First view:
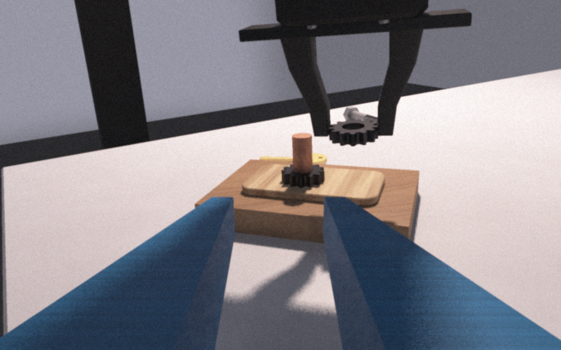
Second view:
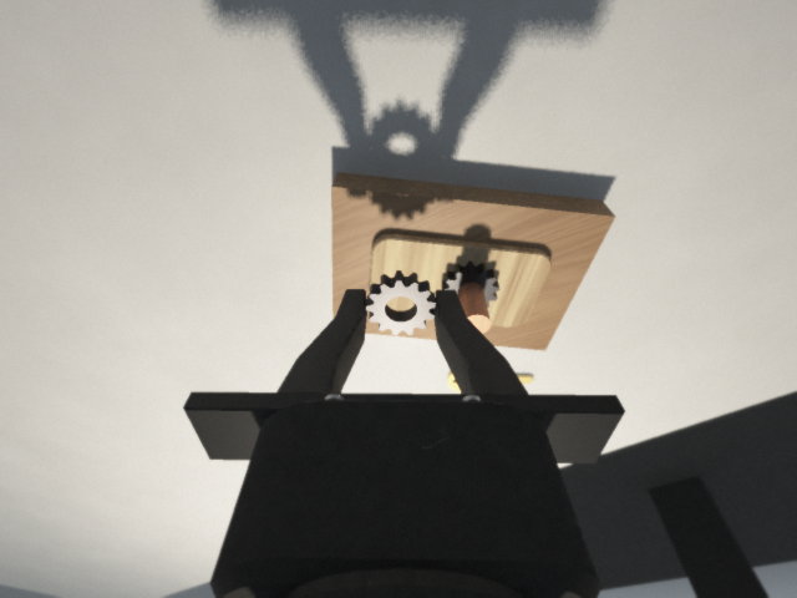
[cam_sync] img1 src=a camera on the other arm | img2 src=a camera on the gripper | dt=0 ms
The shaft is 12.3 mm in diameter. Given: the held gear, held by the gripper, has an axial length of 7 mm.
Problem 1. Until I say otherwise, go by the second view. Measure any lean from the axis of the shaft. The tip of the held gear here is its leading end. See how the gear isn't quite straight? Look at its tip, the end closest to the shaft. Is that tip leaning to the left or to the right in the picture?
Left
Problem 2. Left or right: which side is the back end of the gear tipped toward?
Right
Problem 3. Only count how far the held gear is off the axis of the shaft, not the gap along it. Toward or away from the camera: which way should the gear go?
Away from the camera
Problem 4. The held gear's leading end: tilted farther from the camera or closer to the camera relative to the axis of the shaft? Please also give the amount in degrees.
3° farther
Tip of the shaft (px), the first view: [301, 135]
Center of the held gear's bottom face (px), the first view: [353, 138]
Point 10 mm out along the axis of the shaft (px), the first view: [301, 119]
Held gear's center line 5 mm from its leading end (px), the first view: [353, 129]
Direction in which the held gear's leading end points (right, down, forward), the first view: [0.09, 0.91, 0.39]
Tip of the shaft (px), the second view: [476, 325]
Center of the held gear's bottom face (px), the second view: [400, 298]
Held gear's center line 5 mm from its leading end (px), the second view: [400, 306]
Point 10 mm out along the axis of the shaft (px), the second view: [479, 342]
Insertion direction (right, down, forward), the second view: [0.05, -0.65, 0.76]
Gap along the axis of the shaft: 0.36 cm
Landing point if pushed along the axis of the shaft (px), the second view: [401, 293]
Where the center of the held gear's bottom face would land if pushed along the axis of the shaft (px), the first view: [353, 144]
